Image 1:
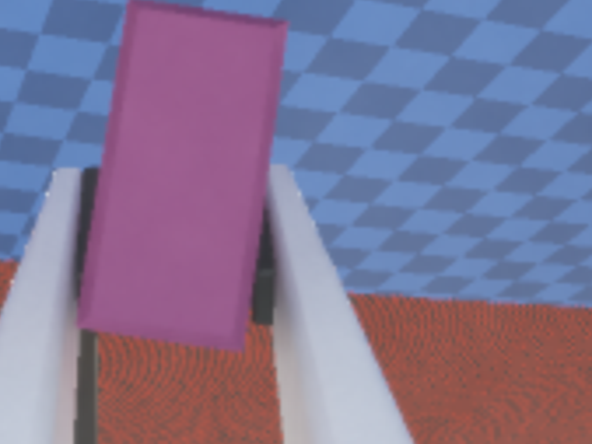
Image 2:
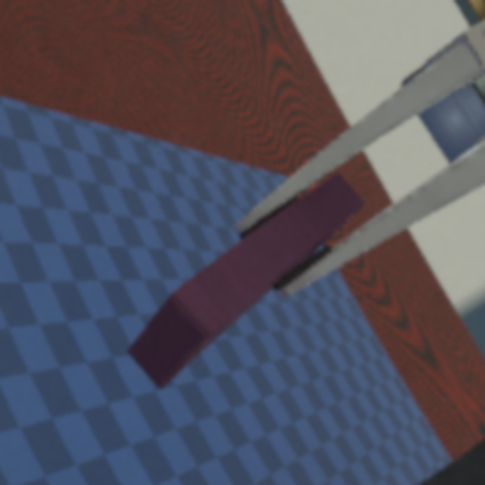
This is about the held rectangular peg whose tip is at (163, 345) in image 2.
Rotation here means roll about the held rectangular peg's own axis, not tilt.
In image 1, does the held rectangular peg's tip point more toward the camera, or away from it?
away
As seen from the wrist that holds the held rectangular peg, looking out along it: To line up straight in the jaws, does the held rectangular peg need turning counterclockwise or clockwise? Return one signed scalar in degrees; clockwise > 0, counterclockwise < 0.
-9
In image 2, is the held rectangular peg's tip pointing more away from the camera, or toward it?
toward
